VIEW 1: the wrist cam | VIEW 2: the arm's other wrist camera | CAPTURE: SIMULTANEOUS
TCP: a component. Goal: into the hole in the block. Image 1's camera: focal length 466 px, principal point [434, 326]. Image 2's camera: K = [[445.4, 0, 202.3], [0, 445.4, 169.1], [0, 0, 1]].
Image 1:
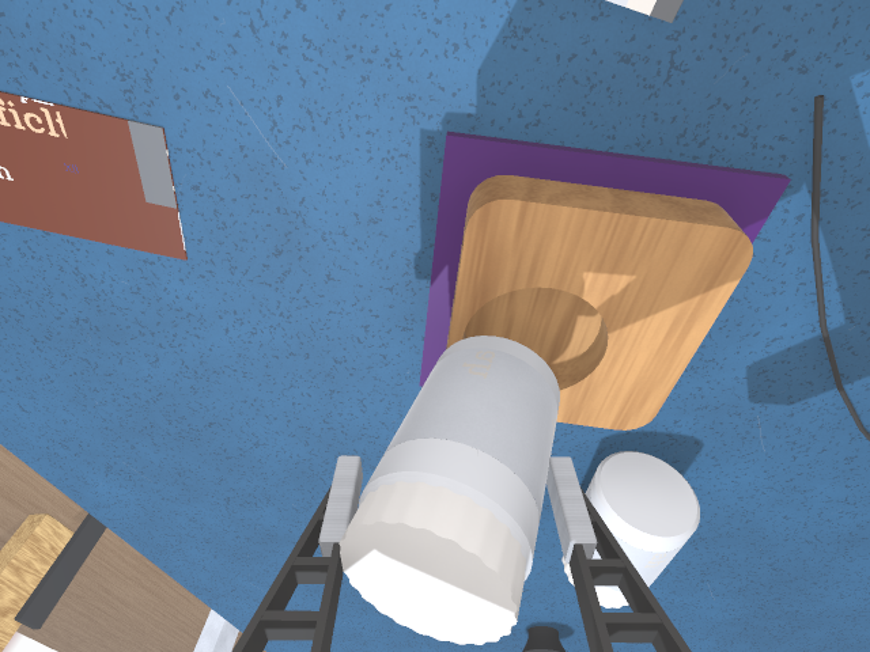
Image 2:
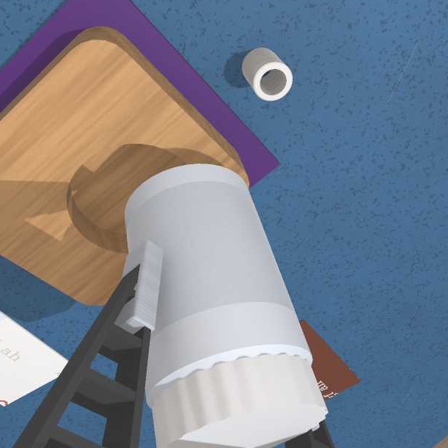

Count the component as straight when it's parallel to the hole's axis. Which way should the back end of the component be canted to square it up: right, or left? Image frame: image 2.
It should be canted left.
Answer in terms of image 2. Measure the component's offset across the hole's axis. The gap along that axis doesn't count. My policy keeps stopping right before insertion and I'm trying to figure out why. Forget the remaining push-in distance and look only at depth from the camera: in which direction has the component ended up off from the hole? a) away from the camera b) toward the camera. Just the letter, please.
b
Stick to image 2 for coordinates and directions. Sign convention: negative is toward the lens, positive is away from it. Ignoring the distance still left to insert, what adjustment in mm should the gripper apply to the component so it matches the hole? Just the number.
1.5
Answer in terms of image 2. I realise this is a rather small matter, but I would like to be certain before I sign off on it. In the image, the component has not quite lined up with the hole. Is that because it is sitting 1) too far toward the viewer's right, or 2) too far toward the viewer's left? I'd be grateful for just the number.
1
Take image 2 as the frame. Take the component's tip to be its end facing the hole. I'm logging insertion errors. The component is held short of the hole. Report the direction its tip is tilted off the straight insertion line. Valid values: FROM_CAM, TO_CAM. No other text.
TO_CAM
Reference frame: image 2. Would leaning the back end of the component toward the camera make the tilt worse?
No
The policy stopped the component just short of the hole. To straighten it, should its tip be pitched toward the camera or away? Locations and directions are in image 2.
Its tip should be pitched away from the camera.
